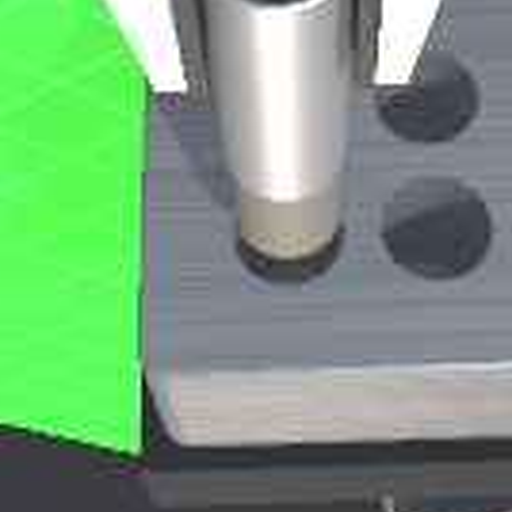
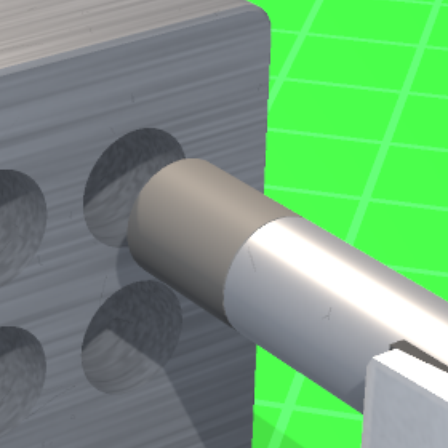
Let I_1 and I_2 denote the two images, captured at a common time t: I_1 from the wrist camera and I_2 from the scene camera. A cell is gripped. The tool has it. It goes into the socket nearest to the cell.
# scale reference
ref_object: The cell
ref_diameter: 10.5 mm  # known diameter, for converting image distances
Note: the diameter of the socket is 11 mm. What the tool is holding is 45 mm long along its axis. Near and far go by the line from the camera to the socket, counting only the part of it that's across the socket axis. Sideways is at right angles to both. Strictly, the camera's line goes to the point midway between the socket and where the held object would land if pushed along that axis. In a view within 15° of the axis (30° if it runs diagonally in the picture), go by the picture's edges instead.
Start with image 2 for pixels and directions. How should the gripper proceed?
It's lined up and straight, so guide it straight in.
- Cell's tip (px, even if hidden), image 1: (288, 207)
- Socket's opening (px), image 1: (288, 232)
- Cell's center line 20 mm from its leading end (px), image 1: (283, 109)
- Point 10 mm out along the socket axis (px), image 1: (285, 190)
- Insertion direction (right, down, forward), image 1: [0.01, 0.50, 0.86]
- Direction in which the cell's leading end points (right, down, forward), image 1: [0.01, 0.50, 0.86]
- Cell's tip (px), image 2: (175, 215)
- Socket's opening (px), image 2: (135, 188)
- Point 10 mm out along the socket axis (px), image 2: (207, 232)
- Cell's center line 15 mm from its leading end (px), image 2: (289, 286)
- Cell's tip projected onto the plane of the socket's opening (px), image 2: (134, 189)
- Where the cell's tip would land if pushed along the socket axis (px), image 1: (289, 230)

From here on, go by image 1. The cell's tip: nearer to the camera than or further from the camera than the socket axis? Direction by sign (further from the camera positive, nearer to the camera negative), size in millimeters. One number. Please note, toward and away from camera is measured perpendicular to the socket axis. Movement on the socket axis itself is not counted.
+0.1
